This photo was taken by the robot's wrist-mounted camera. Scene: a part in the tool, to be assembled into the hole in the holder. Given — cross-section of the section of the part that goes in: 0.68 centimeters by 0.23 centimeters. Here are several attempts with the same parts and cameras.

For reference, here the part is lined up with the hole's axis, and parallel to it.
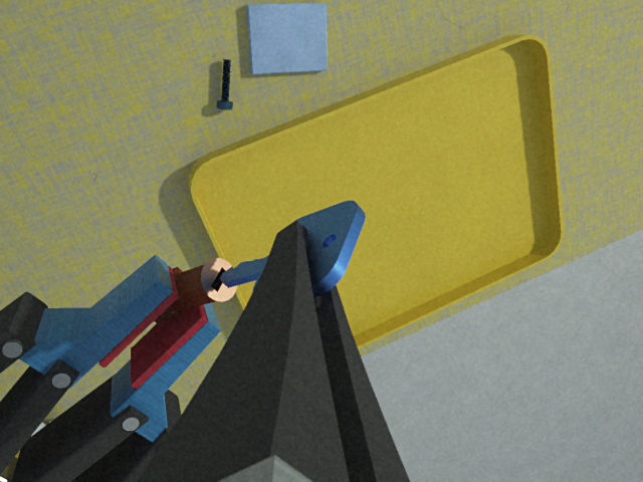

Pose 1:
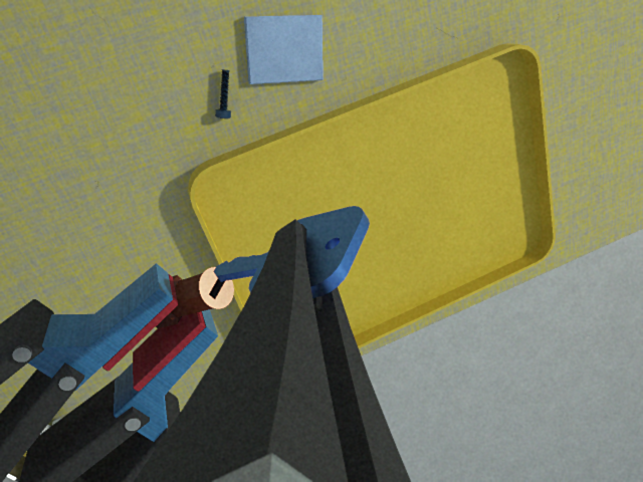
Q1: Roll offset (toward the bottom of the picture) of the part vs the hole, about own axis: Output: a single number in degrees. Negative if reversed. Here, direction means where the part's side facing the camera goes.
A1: -4
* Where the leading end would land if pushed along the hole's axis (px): (196, 278)

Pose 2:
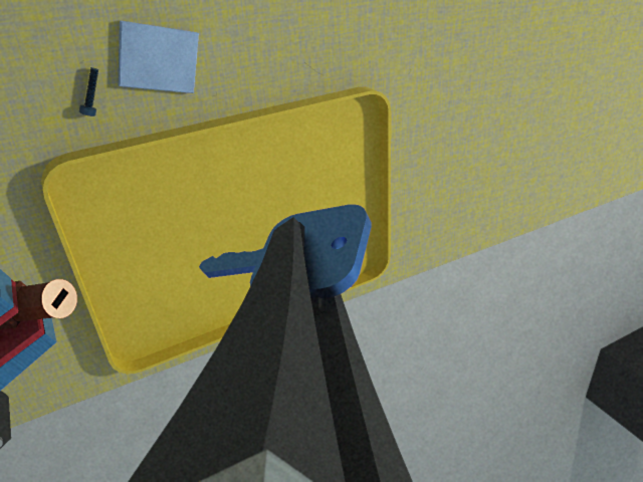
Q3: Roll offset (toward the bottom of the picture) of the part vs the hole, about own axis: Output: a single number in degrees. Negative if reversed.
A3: 0
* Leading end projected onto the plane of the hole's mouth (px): (52, 288)

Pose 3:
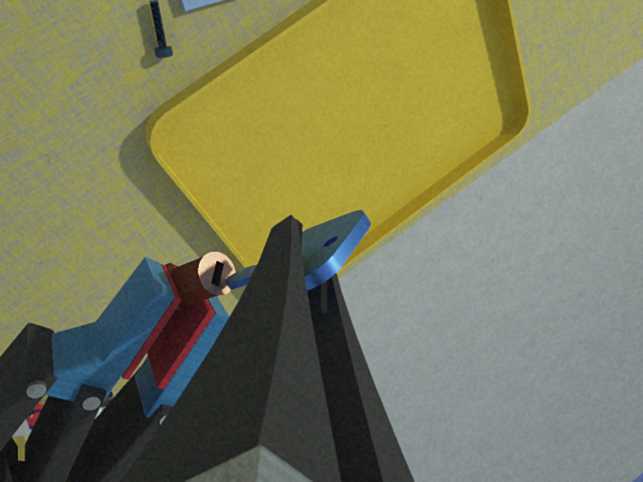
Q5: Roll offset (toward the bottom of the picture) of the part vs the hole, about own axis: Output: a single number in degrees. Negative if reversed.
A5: -30
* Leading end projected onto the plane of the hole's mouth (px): (225, 282)

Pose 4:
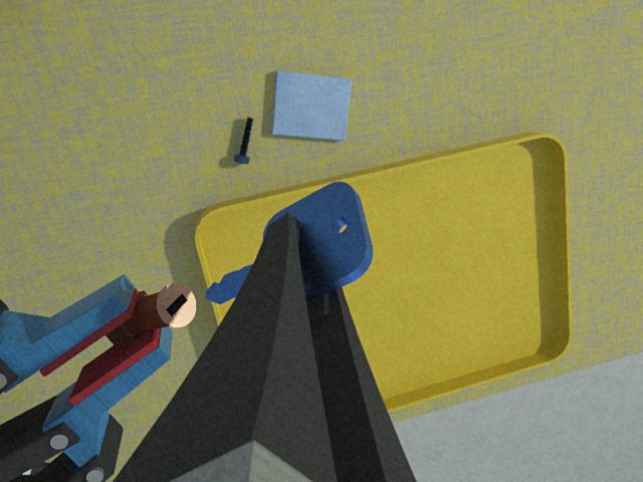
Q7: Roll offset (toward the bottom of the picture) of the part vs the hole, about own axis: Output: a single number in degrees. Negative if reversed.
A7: 31
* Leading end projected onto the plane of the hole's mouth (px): (176, 305)

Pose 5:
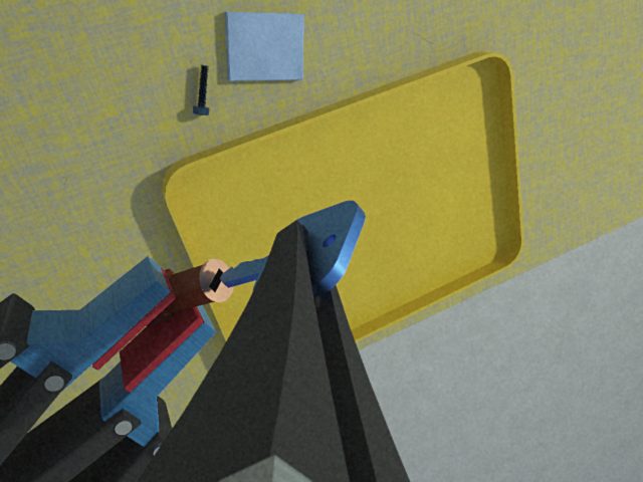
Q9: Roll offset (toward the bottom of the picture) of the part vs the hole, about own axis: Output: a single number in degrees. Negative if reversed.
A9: 0
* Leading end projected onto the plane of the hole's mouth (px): (217, 280)
